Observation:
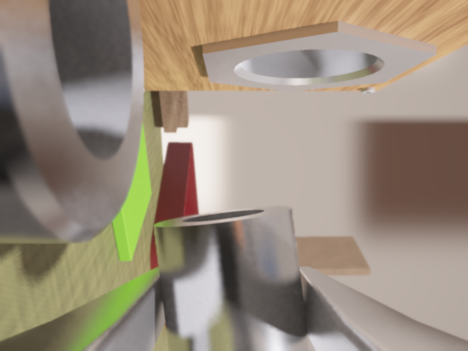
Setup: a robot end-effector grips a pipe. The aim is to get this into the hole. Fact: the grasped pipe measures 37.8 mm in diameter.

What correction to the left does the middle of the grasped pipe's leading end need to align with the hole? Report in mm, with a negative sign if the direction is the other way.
-24.4
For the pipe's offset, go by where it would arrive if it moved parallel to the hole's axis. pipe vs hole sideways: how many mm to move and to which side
24.4 mm, right
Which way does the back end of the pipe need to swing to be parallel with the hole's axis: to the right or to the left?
Left
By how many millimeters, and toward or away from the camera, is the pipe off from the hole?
18.3 mm toward the camera.
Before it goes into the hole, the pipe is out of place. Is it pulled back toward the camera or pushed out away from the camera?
Pulled back
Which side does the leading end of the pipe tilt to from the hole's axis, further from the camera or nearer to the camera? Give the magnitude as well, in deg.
Further, 2°
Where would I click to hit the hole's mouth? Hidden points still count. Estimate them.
(306, 70)
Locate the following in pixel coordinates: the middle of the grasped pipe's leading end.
(223, 215)
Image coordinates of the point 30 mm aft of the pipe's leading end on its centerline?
(236, 324)
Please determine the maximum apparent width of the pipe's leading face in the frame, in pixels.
139 px
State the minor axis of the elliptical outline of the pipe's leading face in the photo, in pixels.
11 px
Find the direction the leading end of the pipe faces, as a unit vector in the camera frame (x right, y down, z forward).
[-0.12, -0.99, 0.02]
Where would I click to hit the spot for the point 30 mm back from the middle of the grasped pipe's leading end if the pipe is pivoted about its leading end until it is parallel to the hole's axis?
(223, 323)
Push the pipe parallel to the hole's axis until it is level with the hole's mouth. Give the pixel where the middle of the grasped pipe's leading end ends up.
(223, 56)
